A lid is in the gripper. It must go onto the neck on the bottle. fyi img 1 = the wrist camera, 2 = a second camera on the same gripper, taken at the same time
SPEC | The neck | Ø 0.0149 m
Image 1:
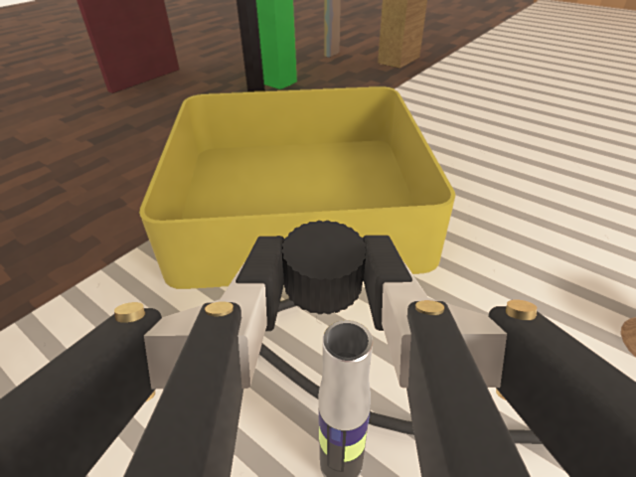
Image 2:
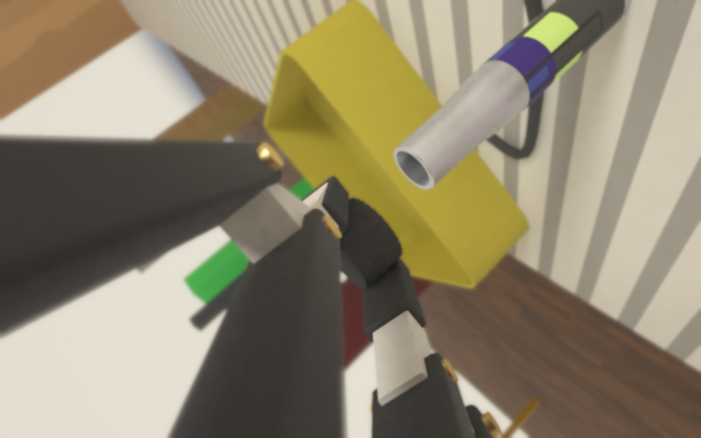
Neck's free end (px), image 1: [347, 339]
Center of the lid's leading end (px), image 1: [323, 282]
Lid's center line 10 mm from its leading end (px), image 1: [323, 258]
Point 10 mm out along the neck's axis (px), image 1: [348, 318]
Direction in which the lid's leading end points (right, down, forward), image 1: [-0.01, 0.73, 0.69]
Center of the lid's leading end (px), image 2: [374, 227]
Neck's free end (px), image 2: [412, 168]
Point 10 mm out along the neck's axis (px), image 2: [386, 192]
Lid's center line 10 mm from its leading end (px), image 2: [349, 250]
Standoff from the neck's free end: 17 mm
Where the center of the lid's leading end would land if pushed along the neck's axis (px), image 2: [415, 190]
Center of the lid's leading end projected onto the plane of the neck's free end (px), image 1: [323, 320]

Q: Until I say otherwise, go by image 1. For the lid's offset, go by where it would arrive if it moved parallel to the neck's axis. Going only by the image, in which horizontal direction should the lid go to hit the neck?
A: Rightward

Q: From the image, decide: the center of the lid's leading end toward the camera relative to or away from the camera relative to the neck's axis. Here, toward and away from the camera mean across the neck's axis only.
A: Away

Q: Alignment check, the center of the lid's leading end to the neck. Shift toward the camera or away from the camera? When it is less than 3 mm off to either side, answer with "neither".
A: Toward

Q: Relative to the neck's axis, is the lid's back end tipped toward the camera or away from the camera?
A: Toward
